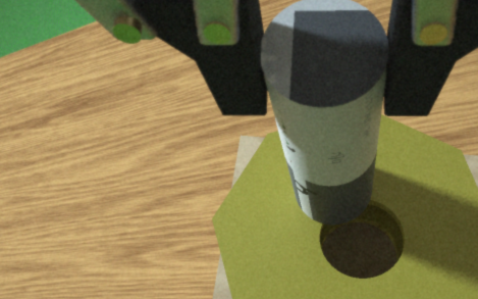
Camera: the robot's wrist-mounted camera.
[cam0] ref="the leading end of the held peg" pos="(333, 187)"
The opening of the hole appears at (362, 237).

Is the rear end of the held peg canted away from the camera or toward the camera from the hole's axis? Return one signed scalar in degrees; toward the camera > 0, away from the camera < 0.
4

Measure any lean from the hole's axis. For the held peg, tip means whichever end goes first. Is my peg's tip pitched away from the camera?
Yes.

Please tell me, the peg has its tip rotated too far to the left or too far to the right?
Too far to the right.

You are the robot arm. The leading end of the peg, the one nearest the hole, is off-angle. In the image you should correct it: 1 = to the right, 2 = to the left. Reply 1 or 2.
2

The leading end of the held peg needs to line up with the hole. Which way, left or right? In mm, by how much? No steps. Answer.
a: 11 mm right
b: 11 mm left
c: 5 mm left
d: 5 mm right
a

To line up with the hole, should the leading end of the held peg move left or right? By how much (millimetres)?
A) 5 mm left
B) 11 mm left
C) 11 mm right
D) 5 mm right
C

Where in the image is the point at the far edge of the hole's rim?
(365, 199)

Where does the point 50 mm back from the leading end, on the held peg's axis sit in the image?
(327, 105)

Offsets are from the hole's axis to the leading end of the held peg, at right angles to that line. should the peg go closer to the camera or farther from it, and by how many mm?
closer to the camera, 16 mm

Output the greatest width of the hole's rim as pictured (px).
85 px

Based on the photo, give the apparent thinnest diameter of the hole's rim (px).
79 px

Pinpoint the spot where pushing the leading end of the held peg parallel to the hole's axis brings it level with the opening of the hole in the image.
(333, 189)

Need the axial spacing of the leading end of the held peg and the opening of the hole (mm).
1 mm

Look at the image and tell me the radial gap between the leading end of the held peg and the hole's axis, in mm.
20 mm
